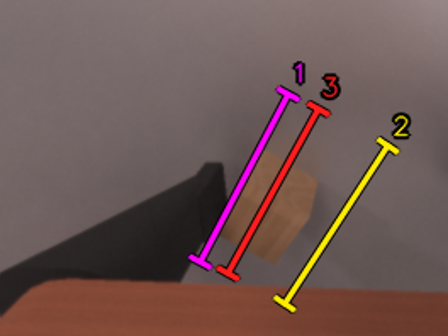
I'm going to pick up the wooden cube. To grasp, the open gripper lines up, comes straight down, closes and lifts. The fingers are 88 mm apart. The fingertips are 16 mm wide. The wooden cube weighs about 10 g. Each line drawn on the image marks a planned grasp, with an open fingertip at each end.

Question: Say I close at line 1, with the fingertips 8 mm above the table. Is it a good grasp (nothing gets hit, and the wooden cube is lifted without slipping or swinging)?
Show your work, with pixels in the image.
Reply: Open fingertips: [200, 261] and [288, 94]
Way in: clear.
The fingers overlap it by 18 mm from their tips.
Width at the pads: 25 mm
Once gripped, the pads press on it head-on.
Weight: about 10 g
Center of mass: [269, 205], 11 mm horizontally from the middle of where it's gripped
The pads can hold that.
Answer: Yes
